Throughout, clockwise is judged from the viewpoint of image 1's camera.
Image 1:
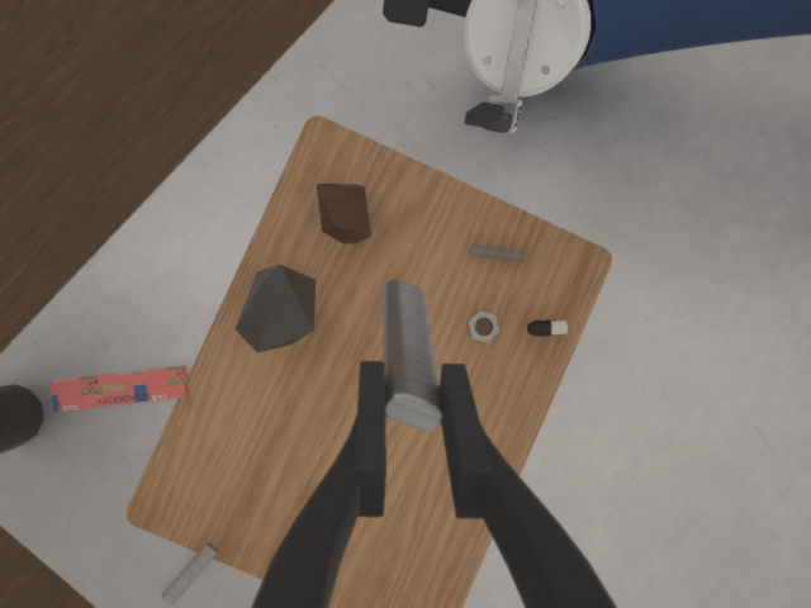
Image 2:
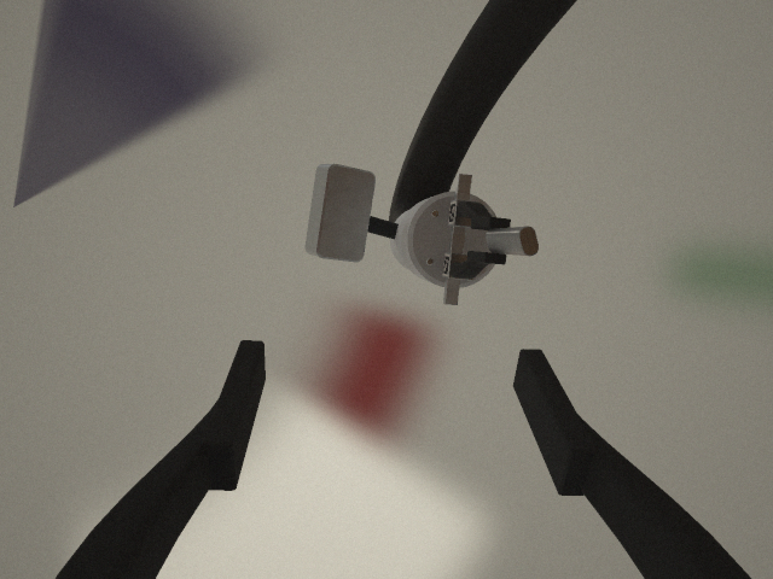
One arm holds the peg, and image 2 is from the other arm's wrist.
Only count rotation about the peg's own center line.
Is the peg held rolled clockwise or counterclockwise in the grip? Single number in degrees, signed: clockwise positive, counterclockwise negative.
21
